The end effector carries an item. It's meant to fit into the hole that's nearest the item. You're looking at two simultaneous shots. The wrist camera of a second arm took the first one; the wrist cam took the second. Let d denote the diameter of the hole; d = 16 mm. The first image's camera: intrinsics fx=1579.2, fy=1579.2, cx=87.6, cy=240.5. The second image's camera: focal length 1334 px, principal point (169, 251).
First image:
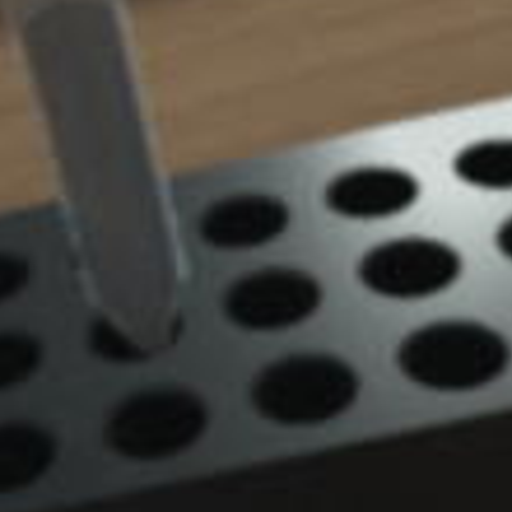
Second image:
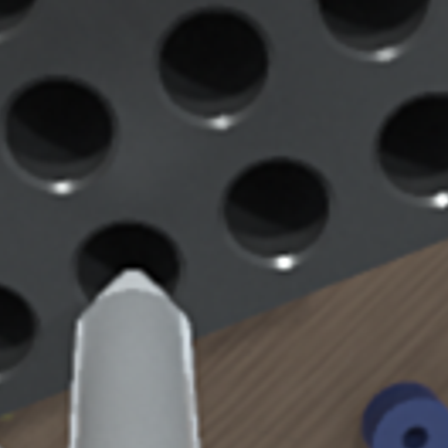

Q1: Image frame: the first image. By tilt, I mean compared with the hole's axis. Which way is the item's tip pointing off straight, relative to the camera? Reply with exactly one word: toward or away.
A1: away
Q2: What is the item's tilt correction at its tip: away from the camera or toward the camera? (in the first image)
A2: The tip needs 7° toward the camera.
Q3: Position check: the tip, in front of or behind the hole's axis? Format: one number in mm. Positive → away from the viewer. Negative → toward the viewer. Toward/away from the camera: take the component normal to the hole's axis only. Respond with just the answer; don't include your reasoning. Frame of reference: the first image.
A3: 3.8
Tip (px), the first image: (153, 344)
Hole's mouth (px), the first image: (153, 420)
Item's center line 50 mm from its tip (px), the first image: (87, 97)
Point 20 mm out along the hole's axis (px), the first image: (133, 324)
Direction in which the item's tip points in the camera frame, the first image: [0.21, 0.72, 0.66]
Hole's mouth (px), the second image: (128, 274)
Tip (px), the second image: (132, 282)
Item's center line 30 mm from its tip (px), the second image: (133, 412)
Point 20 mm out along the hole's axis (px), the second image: (127, 335)
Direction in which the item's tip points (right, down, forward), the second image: [-0.03, -0.52, 0.86]
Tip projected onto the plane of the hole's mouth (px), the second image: (132, 247)
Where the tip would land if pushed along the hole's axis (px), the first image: (165, 401)
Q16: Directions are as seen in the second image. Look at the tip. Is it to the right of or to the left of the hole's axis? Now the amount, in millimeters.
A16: Right, 0.7 mm
